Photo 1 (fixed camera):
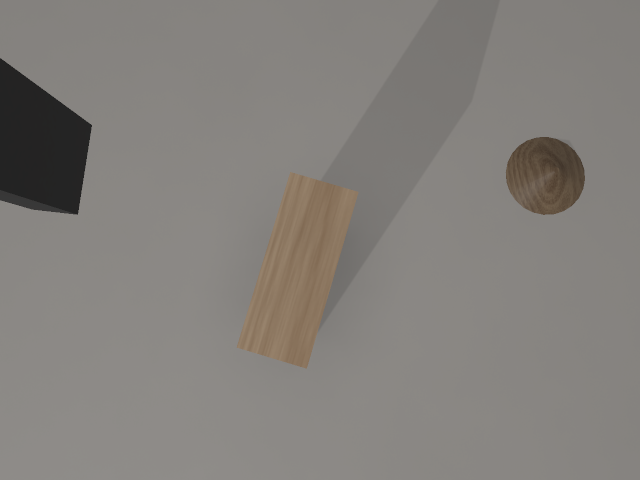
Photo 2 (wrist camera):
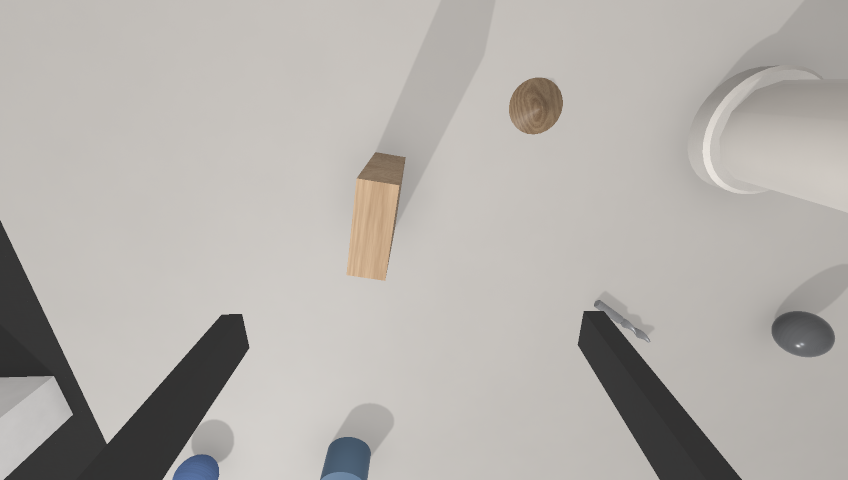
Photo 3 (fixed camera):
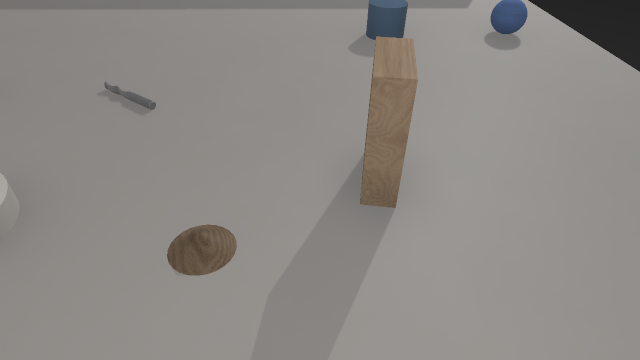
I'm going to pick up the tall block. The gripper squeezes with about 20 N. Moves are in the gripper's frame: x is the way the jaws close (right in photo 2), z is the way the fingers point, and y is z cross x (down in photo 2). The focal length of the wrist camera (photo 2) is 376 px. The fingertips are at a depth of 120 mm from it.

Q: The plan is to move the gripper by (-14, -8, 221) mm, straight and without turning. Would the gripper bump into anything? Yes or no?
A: Yes

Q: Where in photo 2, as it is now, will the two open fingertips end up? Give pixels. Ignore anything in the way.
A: (339, 168) and (463, 167)

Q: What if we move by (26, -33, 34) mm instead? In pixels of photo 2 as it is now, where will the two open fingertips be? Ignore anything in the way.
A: (339, 200) and (626, 197)
